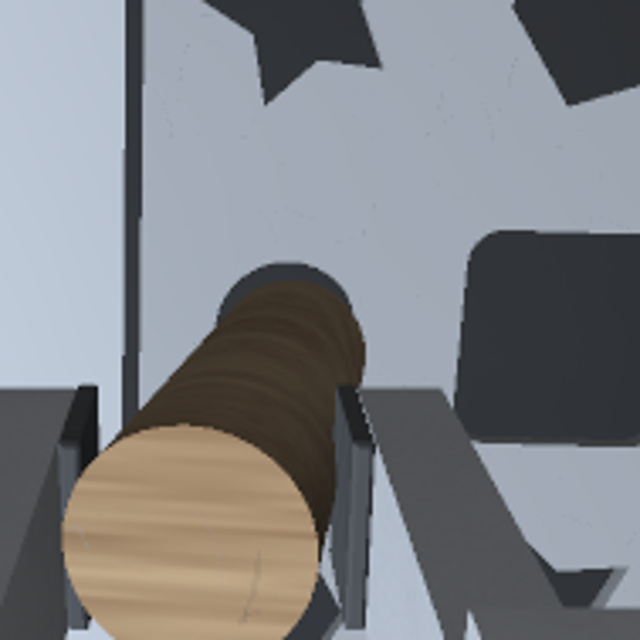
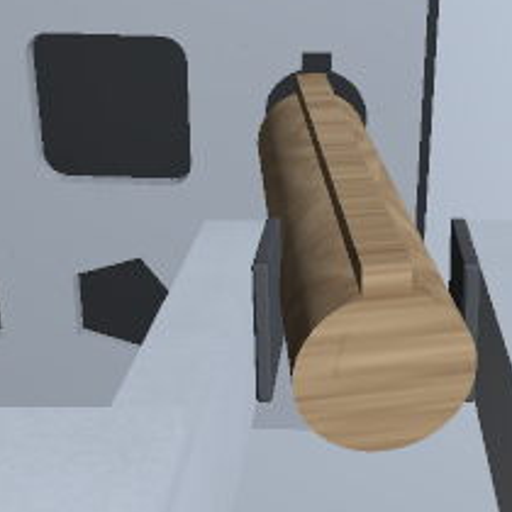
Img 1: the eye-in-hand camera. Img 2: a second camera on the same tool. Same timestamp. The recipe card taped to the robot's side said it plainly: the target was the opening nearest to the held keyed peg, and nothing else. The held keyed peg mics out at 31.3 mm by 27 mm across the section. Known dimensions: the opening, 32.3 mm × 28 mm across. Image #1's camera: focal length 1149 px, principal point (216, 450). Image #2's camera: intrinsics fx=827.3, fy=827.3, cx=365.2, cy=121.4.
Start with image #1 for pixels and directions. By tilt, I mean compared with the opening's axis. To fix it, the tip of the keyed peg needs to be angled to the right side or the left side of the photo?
It needs to be angled to the left side.
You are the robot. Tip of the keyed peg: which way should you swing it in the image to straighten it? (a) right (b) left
b
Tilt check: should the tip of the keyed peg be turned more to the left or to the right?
left
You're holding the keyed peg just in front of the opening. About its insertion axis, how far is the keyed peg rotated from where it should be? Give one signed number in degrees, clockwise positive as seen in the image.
-2°
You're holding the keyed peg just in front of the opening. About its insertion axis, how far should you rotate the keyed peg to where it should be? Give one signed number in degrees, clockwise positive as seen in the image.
+2°
